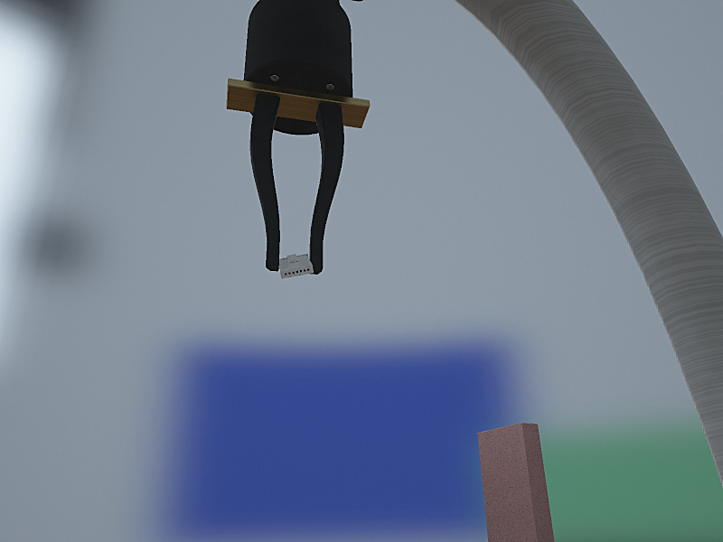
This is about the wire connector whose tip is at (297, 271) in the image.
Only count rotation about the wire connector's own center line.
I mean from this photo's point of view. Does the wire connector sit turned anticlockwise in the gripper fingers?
Yes
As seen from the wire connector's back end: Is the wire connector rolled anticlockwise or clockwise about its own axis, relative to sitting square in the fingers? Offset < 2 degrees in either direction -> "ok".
Clockwise
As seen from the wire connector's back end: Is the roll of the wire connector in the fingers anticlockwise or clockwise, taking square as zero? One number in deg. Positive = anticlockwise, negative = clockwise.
-16.1
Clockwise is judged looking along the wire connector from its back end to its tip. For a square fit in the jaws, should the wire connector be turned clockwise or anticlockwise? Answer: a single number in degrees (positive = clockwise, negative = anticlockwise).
-16.1
